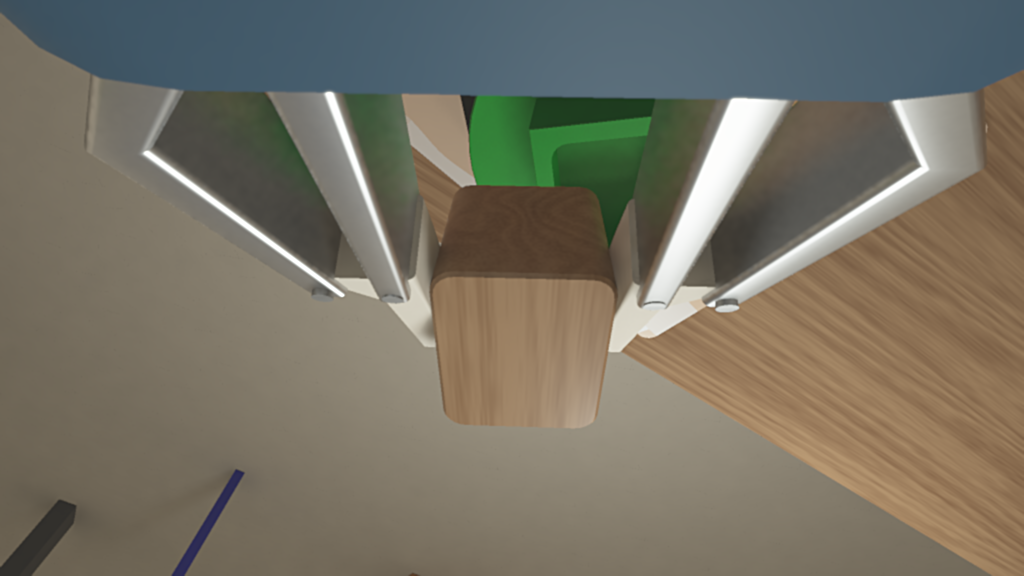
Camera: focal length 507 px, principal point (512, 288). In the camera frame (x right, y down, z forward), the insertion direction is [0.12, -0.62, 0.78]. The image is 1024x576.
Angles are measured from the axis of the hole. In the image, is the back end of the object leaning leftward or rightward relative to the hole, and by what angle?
Rightward, 5°
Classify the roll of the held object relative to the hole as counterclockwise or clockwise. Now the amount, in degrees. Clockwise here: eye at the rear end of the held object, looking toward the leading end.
Clockwise, 9 degrees
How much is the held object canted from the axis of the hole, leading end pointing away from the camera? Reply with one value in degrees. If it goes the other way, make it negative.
0
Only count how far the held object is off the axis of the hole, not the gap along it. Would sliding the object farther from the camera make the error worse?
No
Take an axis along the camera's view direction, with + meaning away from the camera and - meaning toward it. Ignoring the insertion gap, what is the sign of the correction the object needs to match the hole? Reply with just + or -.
+
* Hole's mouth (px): (614, 208)
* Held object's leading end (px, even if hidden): (523, 262)
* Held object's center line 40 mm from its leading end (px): (521, 346)
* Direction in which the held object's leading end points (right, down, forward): [0.03, -0.61, 0.79]
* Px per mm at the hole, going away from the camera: 2.2
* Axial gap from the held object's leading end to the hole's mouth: 44 mm
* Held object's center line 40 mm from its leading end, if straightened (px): (508, 346)
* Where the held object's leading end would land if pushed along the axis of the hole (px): (535, 198)
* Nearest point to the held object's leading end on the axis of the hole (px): (619, 274)
